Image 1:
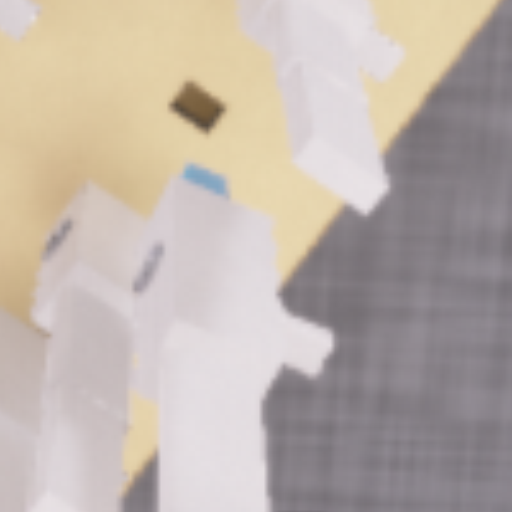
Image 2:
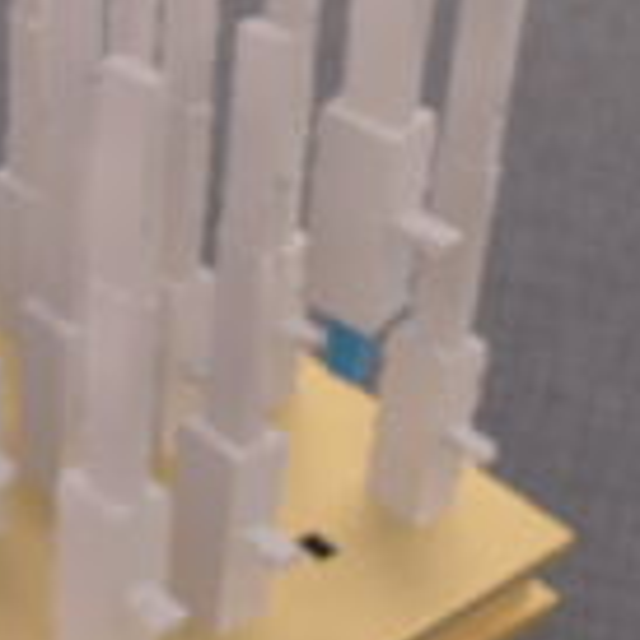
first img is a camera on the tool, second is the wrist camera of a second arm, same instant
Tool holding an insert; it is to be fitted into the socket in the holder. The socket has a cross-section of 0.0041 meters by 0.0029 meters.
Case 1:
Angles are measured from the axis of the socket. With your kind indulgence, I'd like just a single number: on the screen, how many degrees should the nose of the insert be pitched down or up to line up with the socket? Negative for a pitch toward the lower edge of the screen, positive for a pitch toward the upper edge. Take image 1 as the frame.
-9°

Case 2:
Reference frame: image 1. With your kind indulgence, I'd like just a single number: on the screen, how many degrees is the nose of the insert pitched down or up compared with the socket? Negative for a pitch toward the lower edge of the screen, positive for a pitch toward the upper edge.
+9°
